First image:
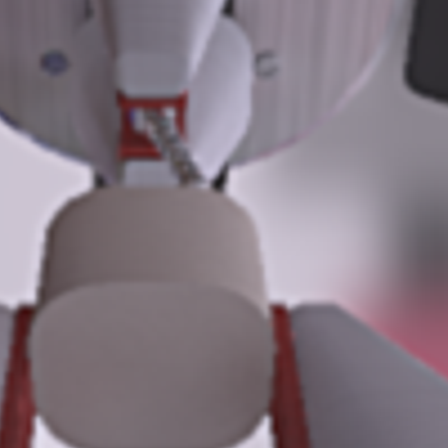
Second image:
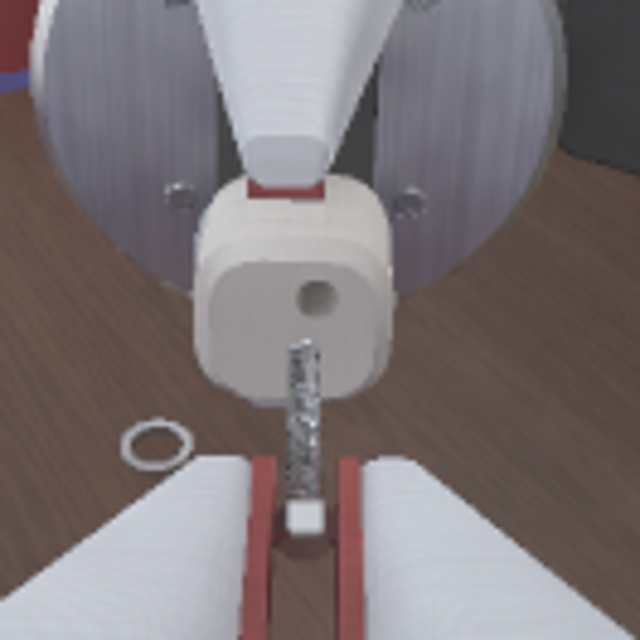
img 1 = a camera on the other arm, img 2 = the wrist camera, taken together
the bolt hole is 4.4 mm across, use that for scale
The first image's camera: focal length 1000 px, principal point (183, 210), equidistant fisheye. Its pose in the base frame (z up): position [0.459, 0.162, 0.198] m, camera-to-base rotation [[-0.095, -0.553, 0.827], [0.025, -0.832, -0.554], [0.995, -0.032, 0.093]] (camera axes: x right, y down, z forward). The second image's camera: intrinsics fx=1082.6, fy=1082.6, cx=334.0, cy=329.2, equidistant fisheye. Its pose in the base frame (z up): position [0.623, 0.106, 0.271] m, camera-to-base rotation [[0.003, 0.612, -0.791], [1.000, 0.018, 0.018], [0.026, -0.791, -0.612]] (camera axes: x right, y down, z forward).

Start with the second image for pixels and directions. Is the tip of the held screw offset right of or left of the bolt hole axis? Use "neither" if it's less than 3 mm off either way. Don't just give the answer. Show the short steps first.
Leading end at (304, 351), bolt hole at (317, 299)
Gap along the axis ≈ 10.5 mm
Pushed straight in, it lands at (305, 290)
Its miss has a component of 11.7 px left
Scale that way ≈ 10.12 px/mm
Offset = 11.7 / 10.12 = 1.2 mm
=> neither

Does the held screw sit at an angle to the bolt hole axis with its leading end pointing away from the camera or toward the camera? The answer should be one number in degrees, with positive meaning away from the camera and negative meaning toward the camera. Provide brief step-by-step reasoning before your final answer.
If it were straight, the held screw would be seen about 35° from end-on
It's seen about 51° from end-on
Its rear end leans 51 - 35 = 16° away from the camera, so its leading end points toward the camera
=> -16

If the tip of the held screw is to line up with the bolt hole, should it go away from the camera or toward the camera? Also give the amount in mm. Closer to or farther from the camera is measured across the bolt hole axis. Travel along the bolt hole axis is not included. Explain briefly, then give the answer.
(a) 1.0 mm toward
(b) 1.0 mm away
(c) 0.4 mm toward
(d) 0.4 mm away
The second image: leading end at (304, 351), bolt hole at (317, 299)
The first image: leading end at (199, 195), bolt hole at (193, 244)
Let g be the gap along the axis, d the offset away from the second image's camera, and s the offset to the right in the second image
s ≈ -1.2 mm
In the second image it looks 4.7 mm out along the axis: 0.53 g + 0.85 d + 0.01 s = 4.7
In the first image it looks 0.9 mm across the axis (right is positive): -1.0 d + 0.07 s = 0.9
Solving: g = 10.5 mm, d = -1.0 mm
=> b
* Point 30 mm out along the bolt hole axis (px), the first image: (184, 100)
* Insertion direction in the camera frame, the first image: [0.03, 0.55, -0.83]
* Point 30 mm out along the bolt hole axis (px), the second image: (314, 508)
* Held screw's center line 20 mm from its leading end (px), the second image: (304, 545)
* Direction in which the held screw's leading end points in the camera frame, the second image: [-0.02, -0.76, 0.65]
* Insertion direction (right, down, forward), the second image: [-0.01, -0.56, 0.83]
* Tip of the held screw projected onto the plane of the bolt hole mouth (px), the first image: (203, 254)
